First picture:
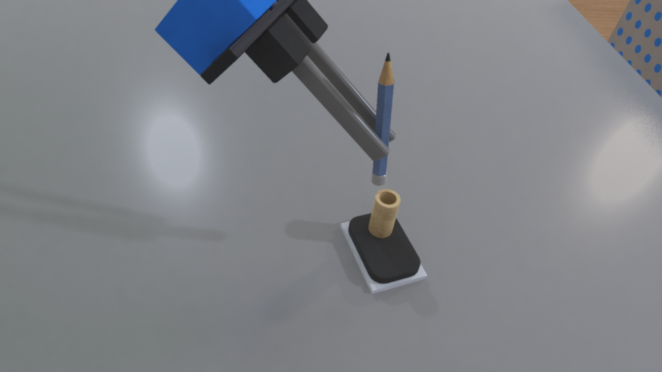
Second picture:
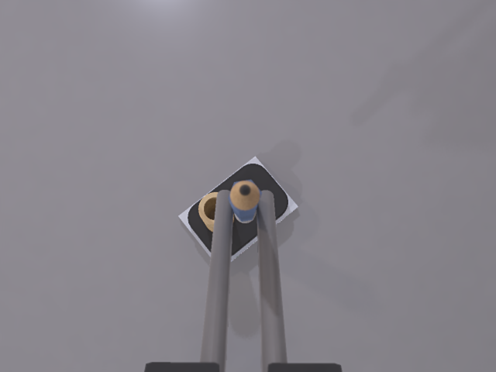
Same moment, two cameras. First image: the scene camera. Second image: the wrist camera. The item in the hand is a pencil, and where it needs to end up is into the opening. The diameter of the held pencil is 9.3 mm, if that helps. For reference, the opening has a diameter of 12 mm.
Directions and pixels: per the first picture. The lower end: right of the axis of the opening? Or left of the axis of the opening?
left

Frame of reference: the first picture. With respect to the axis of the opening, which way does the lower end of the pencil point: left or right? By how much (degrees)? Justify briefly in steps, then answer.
Lower end at (378, 181)
50 mm back along its center line: (383, 114)
If it were straight, that would be at (393, 117)
The difference has a component of 9.7 px left
At about 1.86 px/mm, that's 9.7 / 1.86 = 5.2 mm
Its top leans asin(5.2 / 50) = 6° that way, so its lower end points right
So: right, 6°

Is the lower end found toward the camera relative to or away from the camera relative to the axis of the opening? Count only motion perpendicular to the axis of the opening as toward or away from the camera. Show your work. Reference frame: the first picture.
Lower end at (378, 181), opening at (388, 198)
Gap along the axis ≈ 27.1 mm
Pushed straight in, it lands at (372, 210)
Its miss has a component of 15.9 px toward the camera
Scale that way ≈ 1.1 px/mm
Offset = 15.9 / 1.1 = 14.5 mm
So: toward
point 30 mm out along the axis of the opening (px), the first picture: (396, 166)
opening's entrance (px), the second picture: (215, 208)
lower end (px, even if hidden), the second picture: (245, 212)
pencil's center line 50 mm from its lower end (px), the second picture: (245, 202)
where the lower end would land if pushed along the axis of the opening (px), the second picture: (245, 221)
